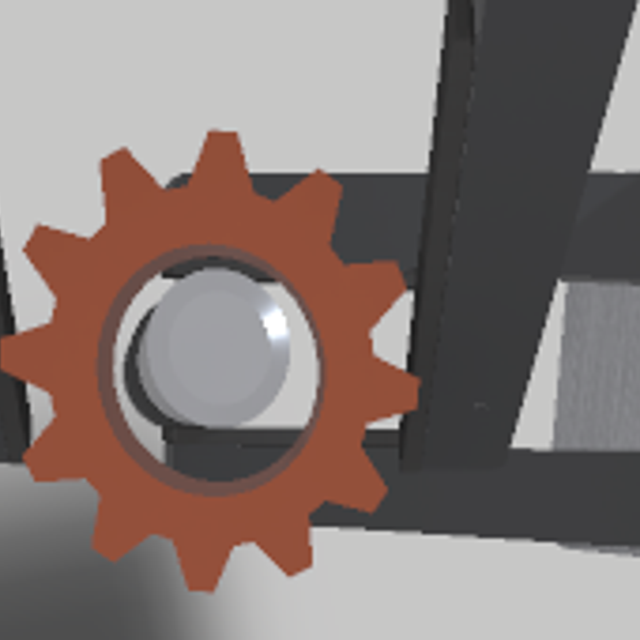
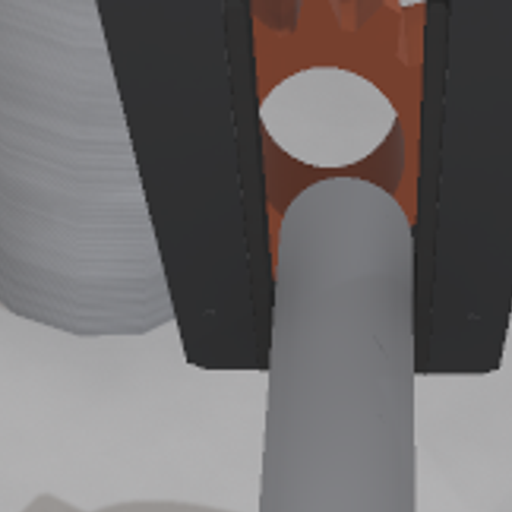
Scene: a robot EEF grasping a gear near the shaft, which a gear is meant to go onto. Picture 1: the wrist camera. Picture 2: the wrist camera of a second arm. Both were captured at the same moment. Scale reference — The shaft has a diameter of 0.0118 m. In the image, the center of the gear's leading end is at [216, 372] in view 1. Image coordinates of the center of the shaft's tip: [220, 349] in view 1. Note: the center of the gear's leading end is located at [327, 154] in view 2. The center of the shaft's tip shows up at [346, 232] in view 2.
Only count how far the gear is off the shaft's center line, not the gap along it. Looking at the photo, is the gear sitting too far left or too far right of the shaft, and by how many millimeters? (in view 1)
Too far left, 1 mm

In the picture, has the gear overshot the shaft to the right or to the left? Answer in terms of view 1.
It has overshot to the left.

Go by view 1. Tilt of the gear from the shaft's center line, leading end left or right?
right

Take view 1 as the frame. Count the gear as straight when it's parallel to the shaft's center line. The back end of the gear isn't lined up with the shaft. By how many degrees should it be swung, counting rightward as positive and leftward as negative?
+5°

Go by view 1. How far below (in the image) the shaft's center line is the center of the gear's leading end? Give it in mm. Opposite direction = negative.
2

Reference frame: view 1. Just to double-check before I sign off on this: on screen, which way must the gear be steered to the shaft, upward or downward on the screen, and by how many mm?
Upward, 2 mm
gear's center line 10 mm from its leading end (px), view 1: [213, 373]
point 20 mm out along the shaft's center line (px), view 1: [238, 339]
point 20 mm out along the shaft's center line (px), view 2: [349, 115]
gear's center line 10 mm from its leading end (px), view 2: [327, 108]
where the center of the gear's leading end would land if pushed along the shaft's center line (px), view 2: [323, 246]
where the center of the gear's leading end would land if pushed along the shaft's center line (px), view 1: [204, 376]
